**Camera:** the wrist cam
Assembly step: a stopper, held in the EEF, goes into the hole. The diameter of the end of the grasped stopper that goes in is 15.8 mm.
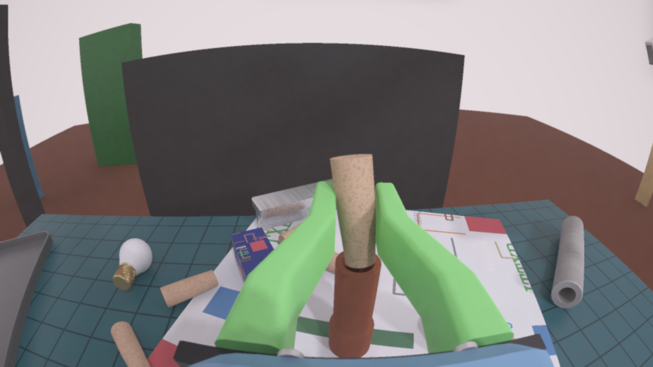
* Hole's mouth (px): (358,261)
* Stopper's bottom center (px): (360,261)
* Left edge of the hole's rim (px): (341,260)
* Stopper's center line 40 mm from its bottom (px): (352,169)
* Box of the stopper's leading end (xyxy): [345, 254, 375, 268]
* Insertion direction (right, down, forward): [-0.01, 0.90, 0.43]
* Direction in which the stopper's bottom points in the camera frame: [0.11, 0.98, 0.17]
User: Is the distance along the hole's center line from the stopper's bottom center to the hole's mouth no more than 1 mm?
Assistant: No
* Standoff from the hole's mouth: 13.3 mm
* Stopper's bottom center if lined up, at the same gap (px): (360,240)
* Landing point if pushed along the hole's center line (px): (358,282)
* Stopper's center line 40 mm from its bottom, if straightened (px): (368,176)
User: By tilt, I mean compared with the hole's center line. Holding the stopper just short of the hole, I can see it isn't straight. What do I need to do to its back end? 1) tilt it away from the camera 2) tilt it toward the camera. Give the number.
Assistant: 2
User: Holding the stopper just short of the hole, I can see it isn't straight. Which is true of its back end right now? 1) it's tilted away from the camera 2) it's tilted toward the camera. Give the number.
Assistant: 1
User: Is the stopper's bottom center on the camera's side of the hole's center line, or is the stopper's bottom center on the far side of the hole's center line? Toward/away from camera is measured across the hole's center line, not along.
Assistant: Camera's side
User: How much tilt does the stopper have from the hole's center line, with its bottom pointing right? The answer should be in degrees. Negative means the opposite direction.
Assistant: 9.2
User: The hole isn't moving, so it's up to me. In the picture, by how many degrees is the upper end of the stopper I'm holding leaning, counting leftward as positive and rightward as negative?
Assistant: 9.2°
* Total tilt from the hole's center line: 16.8 degrees
